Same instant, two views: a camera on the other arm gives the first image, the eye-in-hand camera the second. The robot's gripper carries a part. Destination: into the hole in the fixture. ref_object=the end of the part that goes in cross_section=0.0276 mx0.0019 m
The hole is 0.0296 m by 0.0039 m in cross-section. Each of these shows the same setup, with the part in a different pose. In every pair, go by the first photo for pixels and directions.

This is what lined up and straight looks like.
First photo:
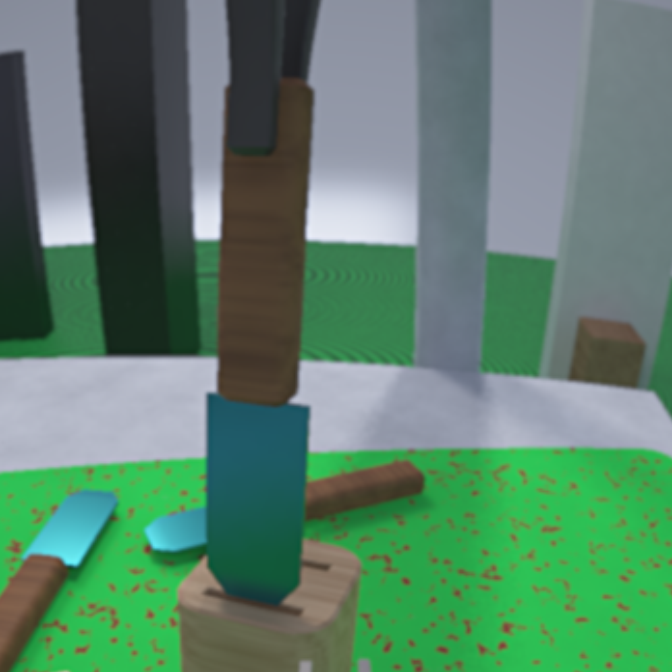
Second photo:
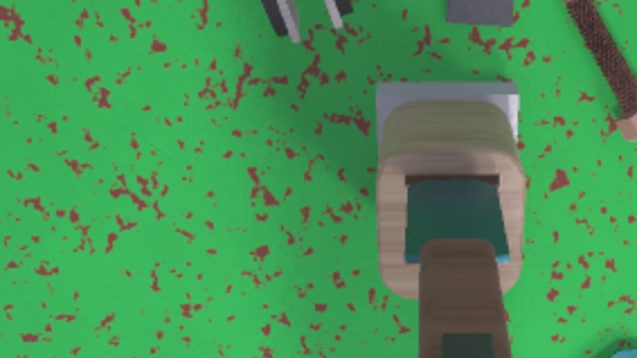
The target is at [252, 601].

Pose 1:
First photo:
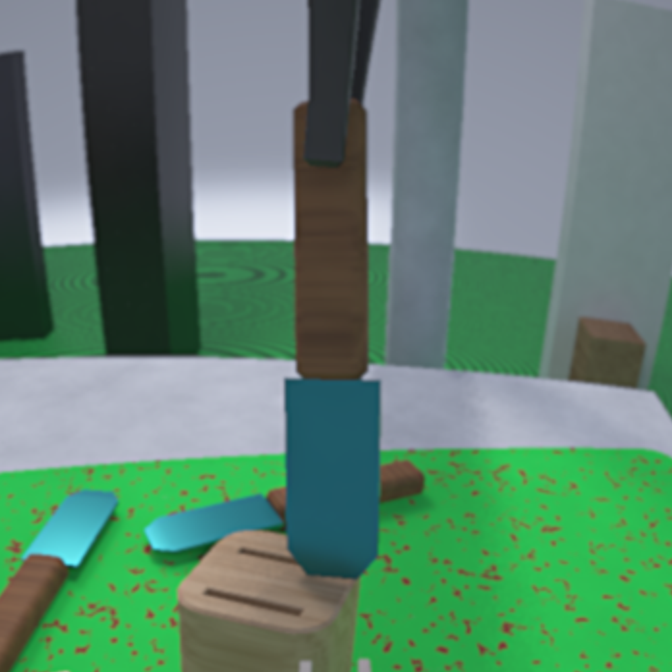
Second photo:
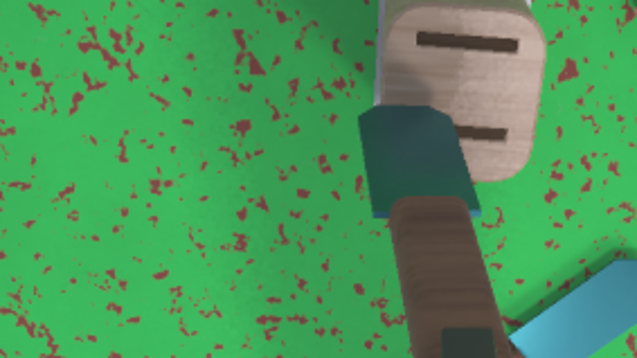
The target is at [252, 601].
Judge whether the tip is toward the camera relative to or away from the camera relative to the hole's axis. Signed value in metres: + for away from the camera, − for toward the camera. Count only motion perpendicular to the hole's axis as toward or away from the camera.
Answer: 0.0137
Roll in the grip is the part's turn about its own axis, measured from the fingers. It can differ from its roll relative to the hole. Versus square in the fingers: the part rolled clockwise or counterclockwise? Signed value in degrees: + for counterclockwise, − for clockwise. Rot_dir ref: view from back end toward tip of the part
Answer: -2
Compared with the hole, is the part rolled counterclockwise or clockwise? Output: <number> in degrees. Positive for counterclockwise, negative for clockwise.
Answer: 2
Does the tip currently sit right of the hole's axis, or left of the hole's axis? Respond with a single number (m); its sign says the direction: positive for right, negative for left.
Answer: 0.0229
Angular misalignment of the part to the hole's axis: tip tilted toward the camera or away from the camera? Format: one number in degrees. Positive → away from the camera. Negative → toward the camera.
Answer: -10

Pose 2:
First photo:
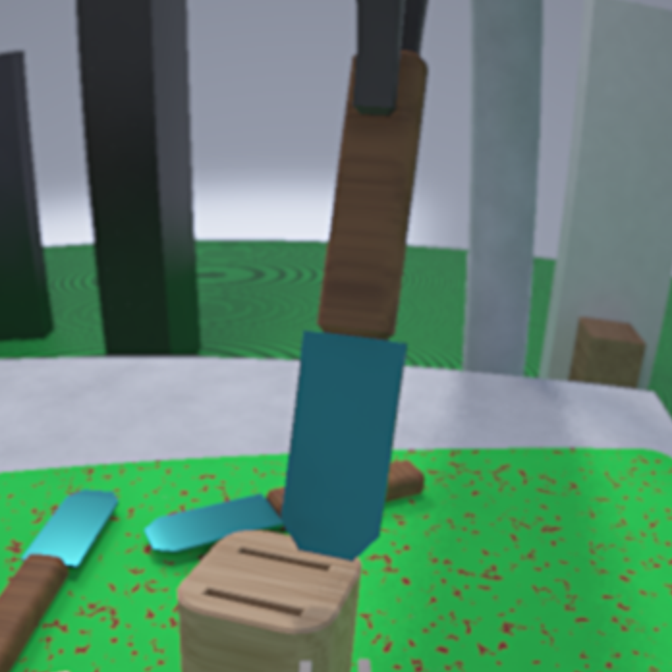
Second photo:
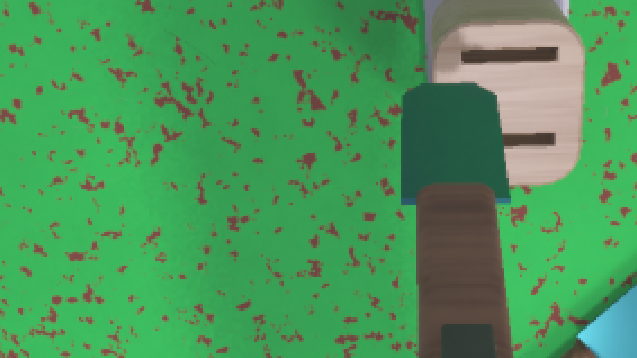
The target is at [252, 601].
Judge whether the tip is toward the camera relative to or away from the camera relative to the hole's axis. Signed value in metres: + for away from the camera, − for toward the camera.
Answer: -0.0022
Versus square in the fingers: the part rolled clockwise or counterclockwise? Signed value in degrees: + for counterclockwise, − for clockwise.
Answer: 0
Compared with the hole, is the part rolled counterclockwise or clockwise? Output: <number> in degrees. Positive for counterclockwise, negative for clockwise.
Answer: -2
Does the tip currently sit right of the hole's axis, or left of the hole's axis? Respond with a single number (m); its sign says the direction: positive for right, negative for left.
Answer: 0.0198
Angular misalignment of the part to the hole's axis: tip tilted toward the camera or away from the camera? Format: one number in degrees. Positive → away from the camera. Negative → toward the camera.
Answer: -14

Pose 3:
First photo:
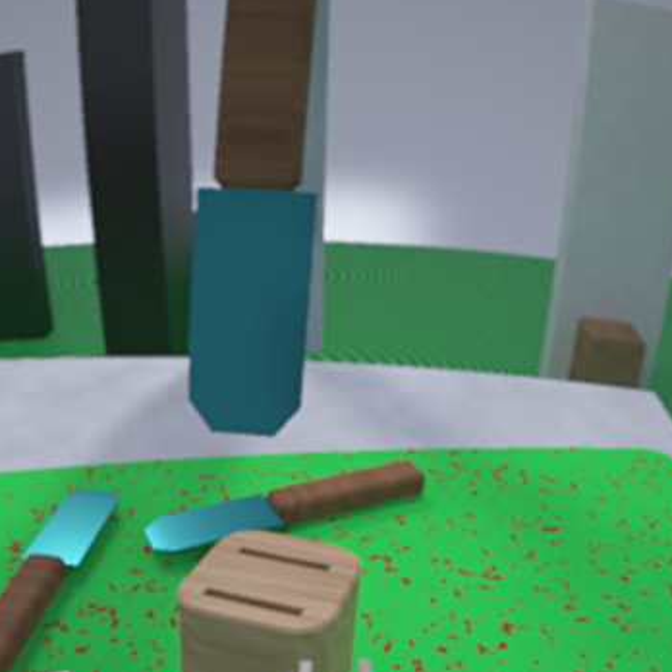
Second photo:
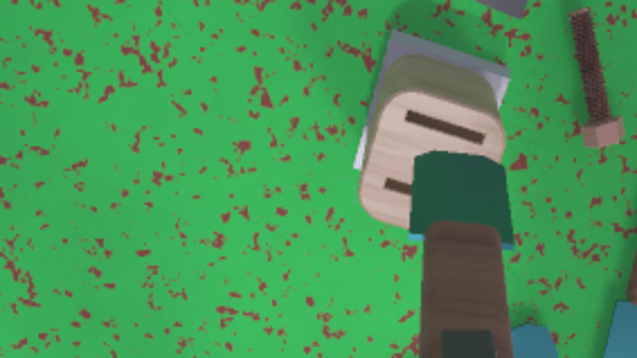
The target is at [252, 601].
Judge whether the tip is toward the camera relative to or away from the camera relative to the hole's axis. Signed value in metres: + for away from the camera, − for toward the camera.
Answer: -0.0072
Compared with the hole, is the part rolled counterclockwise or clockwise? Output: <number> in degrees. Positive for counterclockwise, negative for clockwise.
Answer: 12
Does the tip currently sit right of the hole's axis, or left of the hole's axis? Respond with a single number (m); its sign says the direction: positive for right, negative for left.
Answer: -0.0034
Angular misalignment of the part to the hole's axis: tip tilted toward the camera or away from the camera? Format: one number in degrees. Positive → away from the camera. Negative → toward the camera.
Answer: -4
